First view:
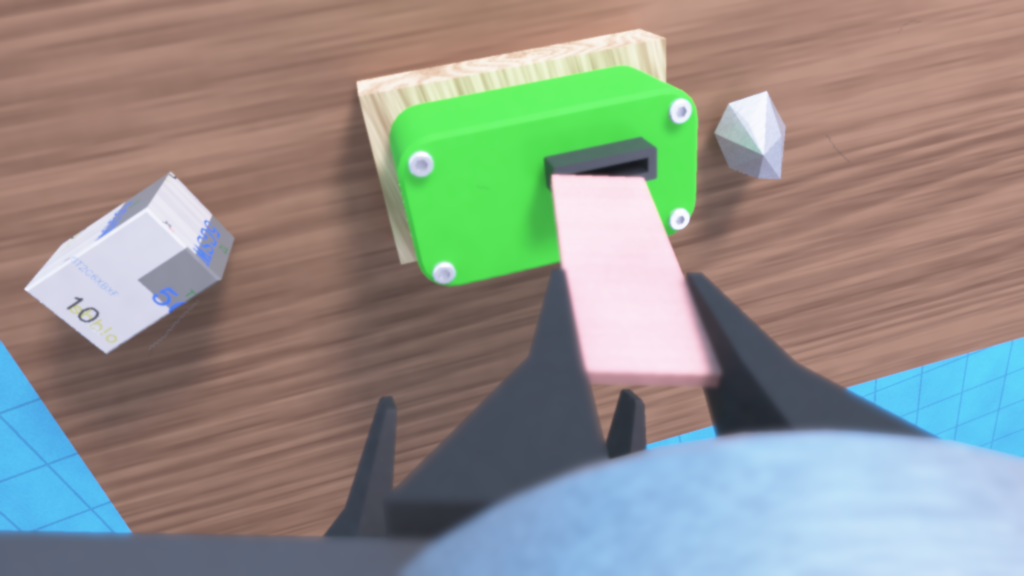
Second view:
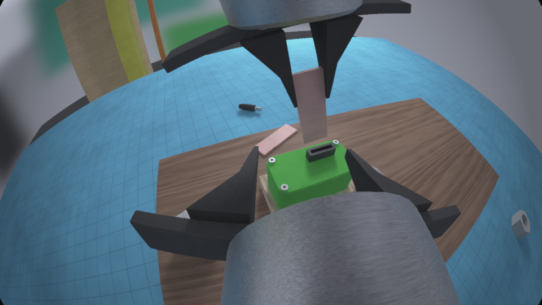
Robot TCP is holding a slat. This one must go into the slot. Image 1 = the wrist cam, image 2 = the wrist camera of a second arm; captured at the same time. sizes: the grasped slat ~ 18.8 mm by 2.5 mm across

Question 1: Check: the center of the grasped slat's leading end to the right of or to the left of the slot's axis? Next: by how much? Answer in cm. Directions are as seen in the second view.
left, 0.62 cm
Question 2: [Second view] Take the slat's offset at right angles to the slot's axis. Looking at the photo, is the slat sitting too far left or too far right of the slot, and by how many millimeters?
Too far left, 6.2 mm
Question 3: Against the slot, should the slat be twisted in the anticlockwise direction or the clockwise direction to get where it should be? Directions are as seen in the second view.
anticlockwise
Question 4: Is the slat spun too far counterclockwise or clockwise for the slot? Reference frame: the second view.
Clockwise
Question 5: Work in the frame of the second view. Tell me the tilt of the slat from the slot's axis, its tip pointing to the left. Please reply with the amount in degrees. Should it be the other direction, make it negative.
-9
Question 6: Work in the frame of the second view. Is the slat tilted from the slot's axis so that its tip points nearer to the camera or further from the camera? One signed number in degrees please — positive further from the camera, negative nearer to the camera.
11
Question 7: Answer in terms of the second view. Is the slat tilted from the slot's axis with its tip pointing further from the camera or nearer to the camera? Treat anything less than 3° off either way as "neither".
further
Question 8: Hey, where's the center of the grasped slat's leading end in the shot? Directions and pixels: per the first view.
(596, 181)
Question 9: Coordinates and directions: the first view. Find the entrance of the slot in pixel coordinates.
(606, 173)
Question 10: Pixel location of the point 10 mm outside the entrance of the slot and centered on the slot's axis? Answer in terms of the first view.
(623, 189)
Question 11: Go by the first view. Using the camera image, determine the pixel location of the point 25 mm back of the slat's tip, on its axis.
(612, 242)
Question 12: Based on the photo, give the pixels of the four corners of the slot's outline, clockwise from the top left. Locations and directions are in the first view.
(563, 175), (648, 157), (648, 172), (565, 190)
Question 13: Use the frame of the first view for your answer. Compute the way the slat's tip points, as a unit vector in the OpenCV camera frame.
[0.00, -0.56, 0.83]
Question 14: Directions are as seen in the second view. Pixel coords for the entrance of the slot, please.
(321, 148)
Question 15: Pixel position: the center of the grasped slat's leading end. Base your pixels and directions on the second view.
(315, 139)
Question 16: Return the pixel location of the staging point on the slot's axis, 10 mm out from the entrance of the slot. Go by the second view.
(323, 139)
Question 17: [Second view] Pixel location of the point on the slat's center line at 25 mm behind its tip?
(312, 115)
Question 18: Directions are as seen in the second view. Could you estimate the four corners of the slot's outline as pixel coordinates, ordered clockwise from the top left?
(309, 150), (330, 144), (333, 147), (311, 153)
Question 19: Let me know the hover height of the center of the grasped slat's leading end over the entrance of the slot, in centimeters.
0.96 cm
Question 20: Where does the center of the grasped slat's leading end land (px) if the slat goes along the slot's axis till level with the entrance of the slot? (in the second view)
(313, 148)
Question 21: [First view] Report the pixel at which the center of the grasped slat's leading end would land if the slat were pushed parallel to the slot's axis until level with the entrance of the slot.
(581, 166)
